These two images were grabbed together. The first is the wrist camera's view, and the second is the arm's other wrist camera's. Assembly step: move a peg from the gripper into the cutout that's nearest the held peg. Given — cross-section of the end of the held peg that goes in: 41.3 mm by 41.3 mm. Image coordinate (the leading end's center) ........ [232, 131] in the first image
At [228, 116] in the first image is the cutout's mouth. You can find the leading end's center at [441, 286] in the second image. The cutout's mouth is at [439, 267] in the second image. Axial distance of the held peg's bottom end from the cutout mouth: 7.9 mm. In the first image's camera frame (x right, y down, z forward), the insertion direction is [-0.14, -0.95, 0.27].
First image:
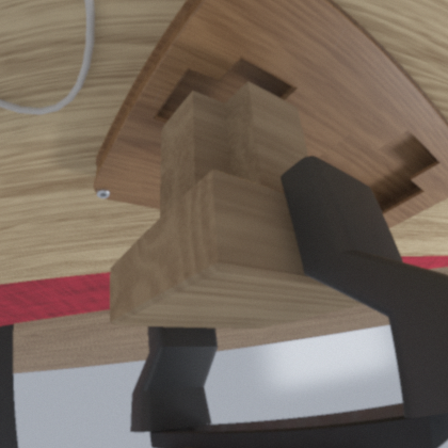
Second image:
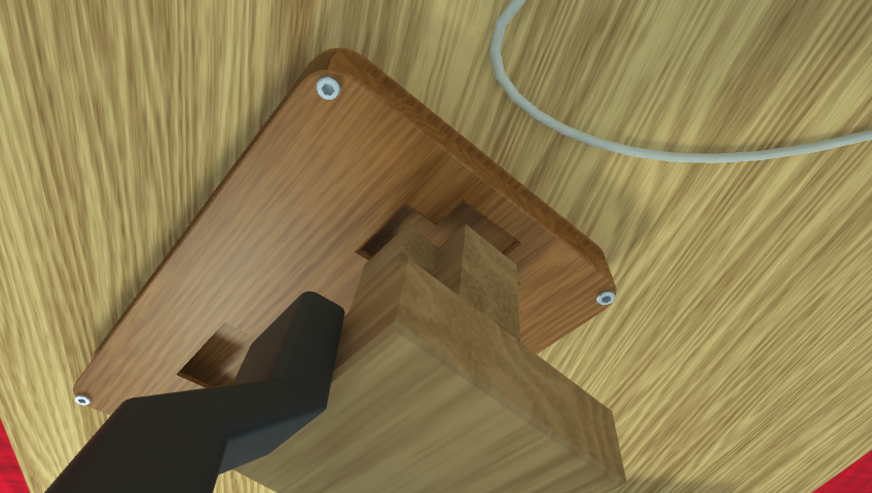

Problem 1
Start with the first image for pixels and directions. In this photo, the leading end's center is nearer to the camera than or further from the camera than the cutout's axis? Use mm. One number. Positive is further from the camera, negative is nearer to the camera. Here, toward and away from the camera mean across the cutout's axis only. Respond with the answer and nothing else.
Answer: -0.5
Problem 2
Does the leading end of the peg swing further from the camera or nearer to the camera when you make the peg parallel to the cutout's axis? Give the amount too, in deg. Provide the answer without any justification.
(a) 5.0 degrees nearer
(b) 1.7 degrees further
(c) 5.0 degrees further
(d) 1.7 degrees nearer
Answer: c
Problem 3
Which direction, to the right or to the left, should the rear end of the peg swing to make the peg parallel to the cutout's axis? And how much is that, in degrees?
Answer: right, 4.3 degrees
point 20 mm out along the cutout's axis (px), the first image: [236, 158]
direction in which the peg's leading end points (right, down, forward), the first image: [-0.07, -0.98, 0.18]
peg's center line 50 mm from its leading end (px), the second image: [421, 433]
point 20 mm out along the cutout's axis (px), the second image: [439, 316]
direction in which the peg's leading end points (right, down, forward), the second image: [0.10, -0.57, 0.82]
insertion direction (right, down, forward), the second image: [0.01, -0.63, 0.78]
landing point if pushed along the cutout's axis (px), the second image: [441, 268]
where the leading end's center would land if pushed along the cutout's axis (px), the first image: [229, 115]
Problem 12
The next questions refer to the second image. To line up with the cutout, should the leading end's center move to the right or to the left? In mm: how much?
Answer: left, 0.5 mm
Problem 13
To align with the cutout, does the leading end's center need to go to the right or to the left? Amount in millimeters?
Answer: left, 0.5 mm
